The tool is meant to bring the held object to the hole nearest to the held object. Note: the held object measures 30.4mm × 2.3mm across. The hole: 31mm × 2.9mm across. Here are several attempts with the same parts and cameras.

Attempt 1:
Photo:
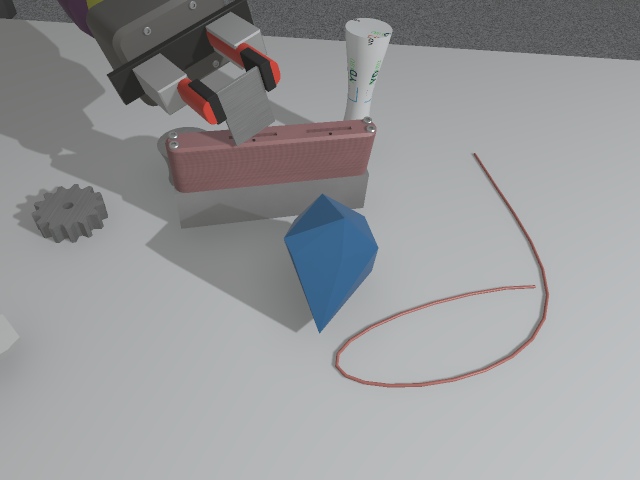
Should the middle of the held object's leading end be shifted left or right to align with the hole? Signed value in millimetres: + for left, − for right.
1.7

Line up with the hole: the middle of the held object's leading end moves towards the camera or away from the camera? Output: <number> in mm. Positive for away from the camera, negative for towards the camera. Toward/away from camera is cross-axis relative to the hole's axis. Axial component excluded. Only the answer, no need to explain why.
1.7

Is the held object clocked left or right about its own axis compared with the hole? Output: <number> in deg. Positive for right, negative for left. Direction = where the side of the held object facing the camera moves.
27

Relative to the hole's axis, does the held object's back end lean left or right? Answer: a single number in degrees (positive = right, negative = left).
-15
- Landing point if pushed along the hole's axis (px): (255, 137)
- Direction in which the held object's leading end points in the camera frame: [0.17, 0.58, 0.80]

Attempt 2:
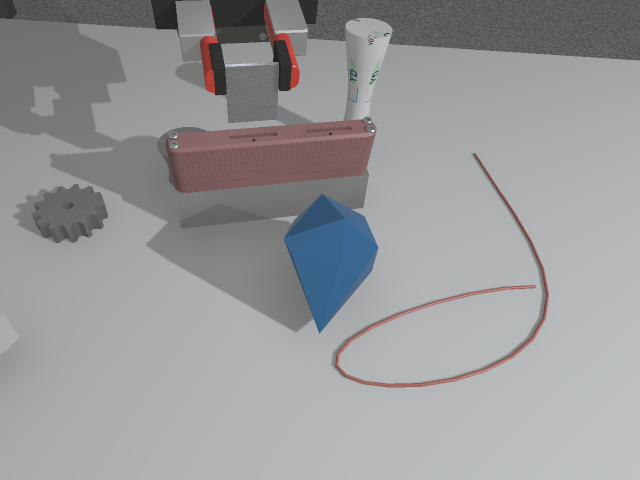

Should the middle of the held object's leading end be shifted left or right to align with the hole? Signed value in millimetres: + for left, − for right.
0.0

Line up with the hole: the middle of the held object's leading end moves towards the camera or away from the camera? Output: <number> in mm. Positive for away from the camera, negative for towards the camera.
0.0

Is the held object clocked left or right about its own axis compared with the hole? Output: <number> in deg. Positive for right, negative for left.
0

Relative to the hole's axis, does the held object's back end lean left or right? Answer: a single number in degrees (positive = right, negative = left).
0
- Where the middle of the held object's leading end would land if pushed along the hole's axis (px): (253, 135)
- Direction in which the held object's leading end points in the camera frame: [-0.10, 0.56, 0.82]

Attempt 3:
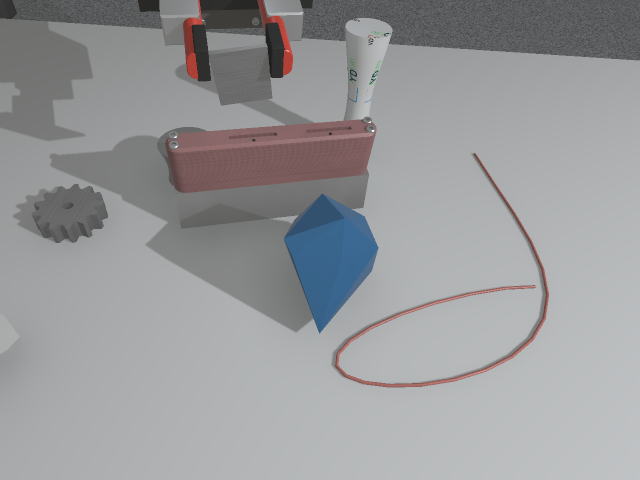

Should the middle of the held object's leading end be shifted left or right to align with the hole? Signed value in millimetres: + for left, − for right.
-3.5

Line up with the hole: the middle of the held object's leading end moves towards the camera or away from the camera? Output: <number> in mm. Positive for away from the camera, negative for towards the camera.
5.3

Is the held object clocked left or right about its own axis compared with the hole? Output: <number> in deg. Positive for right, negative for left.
-1

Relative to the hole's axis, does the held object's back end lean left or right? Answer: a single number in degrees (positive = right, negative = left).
-5
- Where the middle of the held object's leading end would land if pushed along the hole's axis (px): (247, 141)
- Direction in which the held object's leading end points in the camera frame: [-0.02, 0.39, 0.92]

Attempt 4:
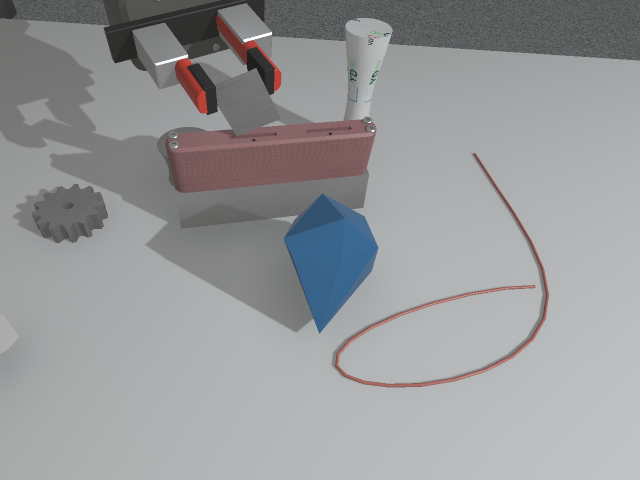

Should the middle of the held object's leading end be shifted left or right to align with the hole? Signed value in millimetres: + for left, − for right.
3.6

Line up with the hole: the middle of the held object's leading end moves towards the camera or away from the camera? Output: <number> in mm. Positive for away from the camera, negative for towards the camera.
-1.1

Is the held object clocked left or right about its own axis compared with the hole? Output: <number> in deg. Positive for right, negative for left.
1

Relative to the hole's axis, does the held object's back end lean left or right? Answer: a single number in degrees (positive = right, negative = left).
-21
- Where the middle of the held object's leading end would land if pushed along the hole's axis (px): (258, 134)
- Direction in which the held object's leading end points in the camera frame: [0.26, 0.47, 0.84]

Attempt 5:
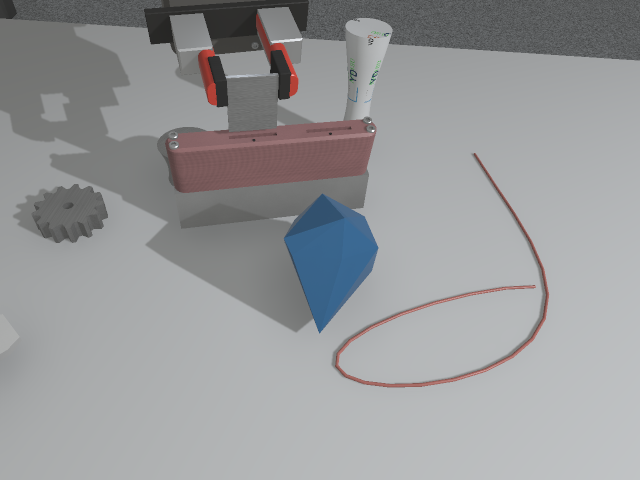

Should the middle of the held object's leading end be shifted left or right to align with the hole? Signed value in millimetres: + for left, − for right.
0.0

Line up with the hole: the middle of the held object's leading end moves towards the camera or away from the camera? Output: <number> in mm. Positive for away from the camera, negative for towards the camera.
0.0

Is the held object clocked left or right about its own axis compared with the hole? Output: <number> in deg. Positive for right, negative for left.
0

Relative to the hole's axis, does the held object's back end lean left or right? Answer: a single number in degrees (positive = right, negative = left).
0
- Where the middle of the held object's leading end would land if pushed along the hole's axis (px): (252, 135)
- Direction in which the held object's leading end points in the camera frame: [-0.10, 0.56, 0.82]

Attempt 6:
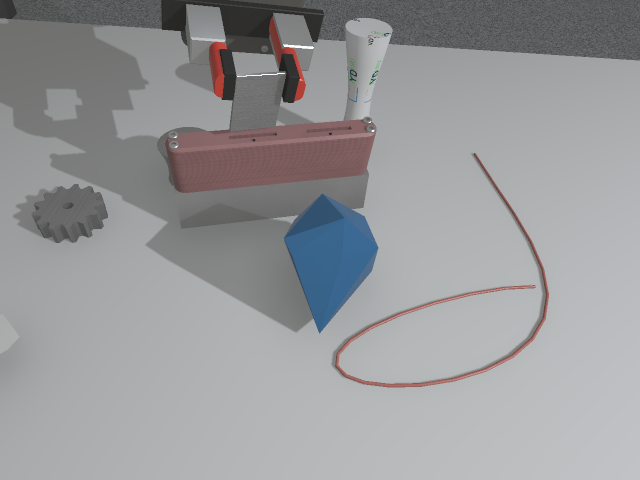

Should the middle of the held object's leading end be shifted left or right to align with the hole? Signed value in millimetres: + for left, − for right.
-0.1

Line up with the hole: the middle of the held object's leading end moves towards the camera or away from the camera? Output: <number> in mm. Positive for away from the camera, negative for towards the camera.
0.0

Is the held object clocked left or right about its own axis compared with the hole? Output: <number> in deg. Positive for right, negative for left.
11

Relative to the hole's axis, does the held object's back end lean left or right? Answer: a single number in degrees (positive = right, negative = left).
8
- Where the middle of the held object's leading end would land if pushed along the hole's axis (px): (252, 135)
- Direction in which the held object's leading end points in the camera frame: [-0.23, 0.58, 0.78]

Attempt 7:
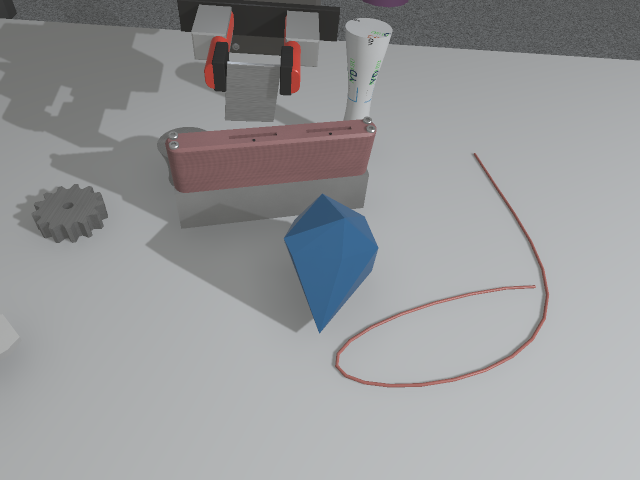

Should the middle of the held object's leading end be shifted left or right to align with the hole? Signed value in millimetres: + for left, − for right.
-2.2

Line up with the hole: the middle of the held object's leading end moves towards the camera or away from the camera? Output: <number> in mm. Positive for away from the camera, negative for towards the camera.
-1.2

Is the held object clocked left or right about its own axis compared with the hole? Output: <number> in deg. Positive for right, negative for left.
-3

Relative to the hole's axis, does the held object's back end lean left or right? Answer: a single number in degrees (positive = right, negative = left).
5
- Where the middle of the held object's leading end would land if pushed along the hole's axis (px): (249, 134)
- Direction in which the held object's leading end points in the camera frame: [-0.18, 0.58, 0.80]

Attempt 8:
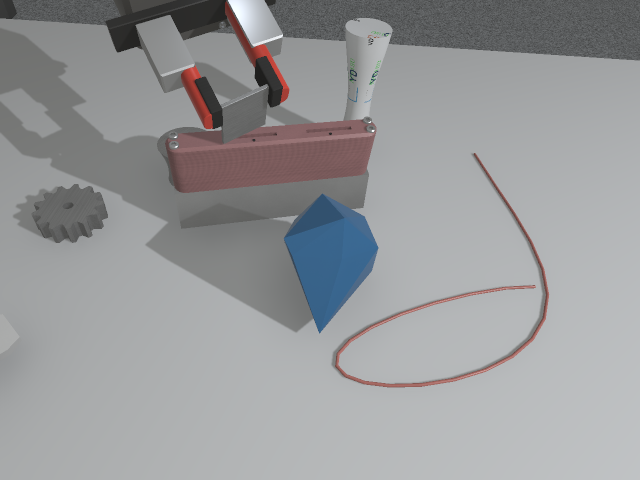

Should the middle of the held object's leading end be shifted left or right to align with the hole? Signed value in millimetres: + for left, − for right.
-5.8

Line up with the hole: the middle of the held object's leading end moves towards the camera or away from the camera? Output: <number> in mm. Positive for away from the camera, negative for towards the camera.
1.0

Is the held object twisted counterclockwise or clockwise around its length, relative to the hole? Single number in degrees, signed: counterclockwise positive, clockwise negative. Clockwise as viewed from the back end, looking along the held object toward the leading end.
23

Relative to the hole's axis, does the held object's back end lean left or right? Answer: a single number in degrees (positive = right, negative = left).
2
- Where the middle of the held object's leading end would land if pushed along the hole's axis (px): (244, 136)
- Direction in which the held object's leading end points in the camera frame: [-0.15, 0.31, 0.94]
